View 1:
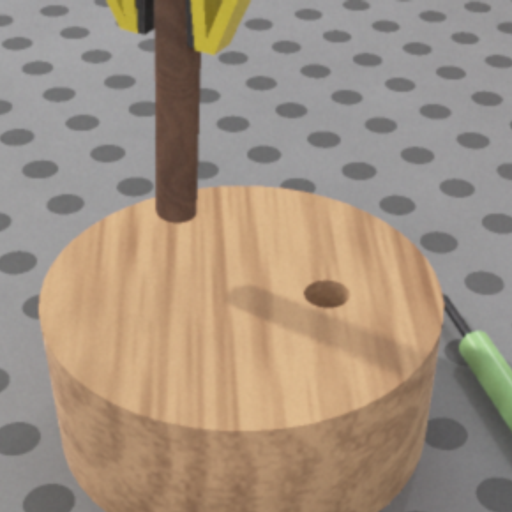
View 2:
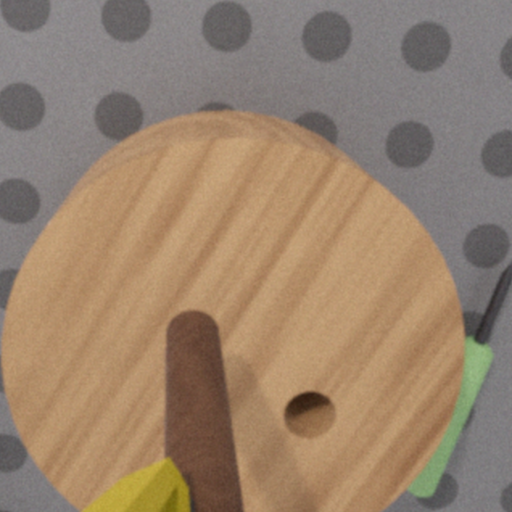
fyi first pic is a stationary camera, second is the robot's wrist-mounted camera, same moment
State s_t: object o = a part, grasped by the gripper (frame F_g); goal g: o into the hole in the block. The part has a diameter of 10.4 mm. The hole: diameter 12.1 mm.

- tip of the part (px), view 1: [176, 211]
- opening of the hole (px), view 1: [326, 293]
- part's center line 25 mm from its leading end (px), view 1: [177, 122]
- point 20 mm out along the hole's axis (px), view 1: [330, 228]
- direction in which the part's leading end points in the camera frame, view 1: [-0.10, 0.69, 0.72]
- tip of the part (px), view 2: [192, 334]
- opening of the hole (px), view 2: [309, 415]
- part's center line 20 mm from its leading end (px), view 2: [196, 398]
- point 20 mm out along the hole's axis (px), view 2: [327, 474]
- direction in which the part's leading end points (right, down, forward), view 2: [-0.03, -0.27, 0.96]
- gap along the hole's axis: 18.3 mm
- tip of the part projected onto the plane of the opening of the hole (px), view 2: [192, 295]
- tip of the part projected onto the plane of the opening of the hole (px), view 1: [180, 270]
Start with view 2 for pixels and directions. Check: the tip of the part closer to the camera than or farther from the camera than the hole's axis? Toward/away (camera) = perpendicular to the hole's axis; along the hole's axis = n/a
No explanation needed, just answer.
closer
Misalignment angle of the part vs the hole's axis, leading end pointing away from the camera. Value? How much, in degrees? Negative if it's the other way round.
-4
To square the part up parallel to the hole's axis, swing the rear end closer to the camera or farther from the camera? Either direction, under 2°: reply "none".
closer
